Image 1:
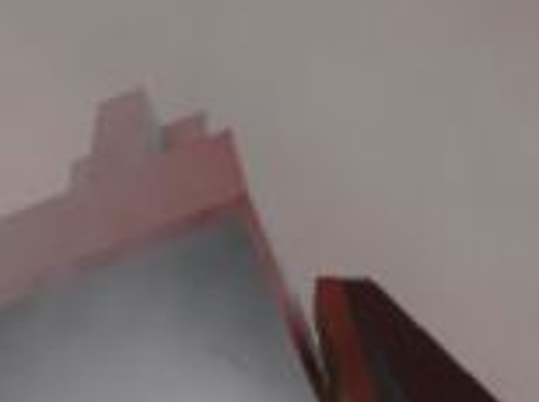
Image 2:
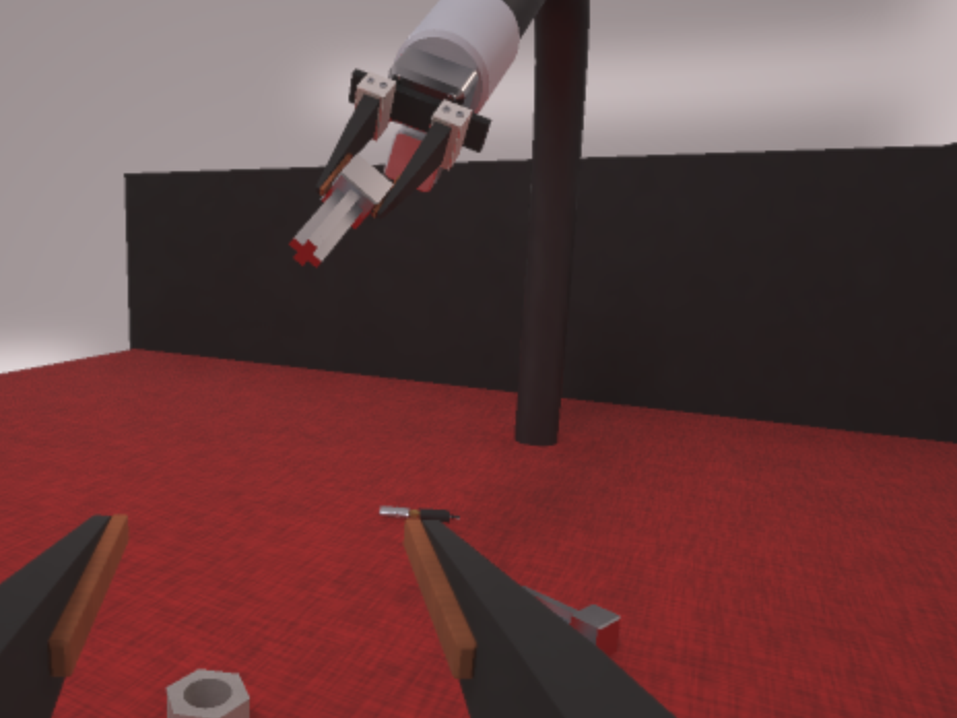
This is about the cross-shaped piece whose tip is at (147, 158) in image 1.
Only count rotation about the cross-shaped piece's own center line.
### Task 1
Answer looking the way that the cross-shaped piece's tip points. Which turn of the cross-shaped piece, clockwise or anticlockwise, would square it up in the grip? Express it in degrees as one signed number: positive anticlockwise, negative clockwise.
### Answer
-23
